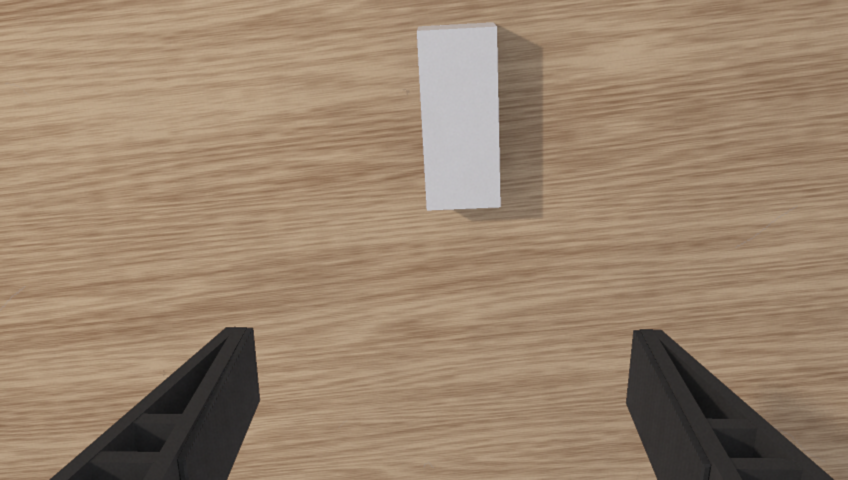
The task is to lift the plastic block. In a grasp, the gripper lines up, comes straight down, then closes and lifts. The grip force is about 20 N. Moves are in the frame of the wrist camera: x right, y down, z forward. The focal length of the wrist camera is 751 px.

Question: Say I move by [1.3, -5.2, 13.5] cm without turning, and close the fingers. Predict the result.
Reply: It's held firmly, and lifts cleanly.

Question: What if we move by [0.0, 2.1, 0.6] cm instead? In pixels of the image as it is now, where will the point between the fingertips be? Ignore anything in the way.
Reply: [441, 472]

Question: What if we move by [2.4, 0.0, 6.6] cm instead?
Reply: [524, 324]

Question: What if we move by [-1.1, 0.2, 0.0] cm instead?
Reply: [382, 376]

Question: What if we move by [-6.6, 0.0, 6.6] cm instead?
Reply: [192, 324]

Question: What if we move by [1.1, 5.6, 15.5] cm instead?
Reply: [460, 443]

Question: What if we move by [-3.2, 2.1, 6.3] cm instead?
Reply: [314, 405]

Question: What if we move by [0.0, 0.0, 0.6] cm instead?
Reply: [441, 360]
